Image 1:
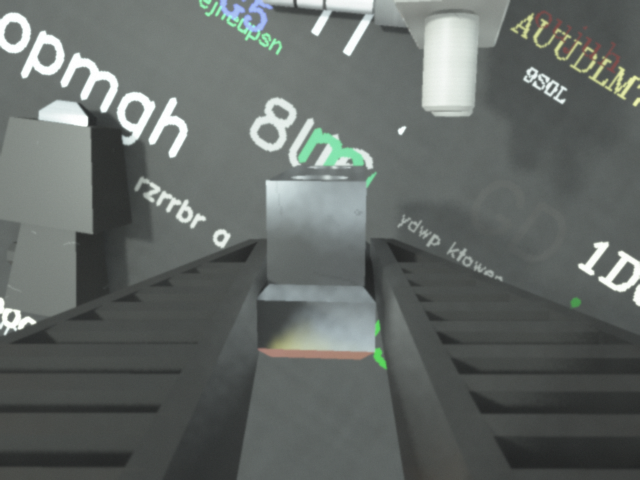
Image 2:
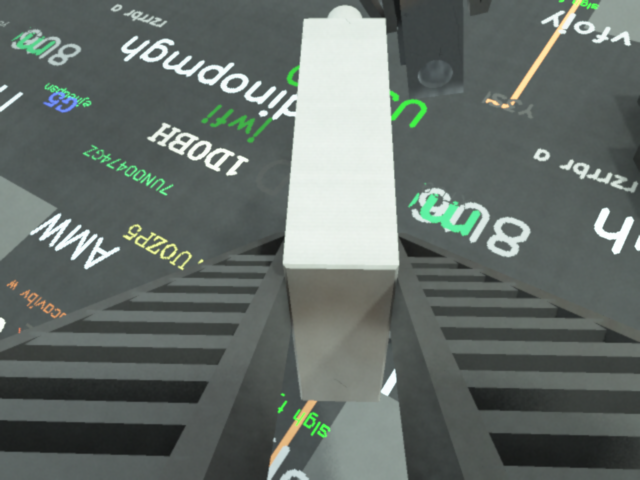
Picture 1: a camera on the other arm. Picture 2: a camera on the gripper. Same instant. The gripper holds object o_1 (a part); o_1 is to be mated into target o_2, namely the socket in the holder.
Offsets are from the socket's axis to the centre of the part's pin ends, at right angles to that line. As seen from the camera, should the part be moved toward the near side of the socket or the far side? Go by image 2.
near

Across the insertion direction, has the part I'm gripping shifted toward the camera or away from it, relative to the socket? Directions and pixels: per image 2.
It has shifted away from the camera.

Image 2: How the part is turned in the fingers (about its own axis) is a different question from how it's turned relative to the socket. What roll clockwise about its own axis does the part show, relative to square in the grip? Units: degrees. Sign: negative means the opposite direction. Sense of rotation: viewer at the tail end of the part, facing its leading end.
0

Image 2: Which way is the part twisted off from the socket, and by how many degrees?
Clockwise, 10°

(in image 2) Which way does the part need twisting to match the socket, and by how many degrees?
Counterclockwise, 10°

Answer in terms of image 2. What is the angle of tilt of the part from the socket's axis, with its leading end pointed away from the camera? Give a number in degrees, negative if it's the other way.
0
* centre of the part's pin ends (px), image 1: (449, 114)
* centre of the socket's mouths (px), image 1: (324, 171)
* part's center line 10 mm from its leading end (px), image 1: (452, 48)
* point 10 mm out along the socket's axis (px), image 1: (325, 108)
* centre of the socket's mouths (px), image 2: (432, 27)
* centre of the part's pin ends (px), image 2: (344, 72)
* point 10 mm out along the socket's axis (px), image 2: (436, 55)
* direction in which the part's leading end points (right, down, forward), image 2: [0.04, -0.80, 0.60]
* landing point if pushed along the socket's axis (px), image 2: (344, 46)
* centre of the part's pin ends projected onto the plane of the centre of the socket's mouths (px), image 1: (447, 172)
